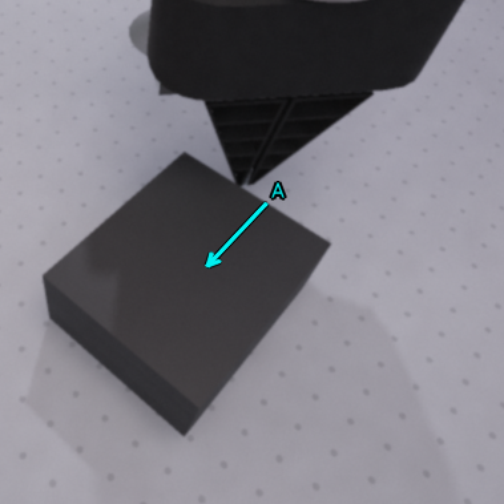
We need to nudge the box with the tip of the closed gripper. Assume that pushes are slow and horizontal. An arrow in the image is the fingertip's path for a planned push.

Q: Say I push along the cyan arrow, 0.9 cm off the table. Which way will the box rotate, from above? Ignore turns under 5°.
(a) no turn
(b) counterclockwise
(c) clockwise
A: a
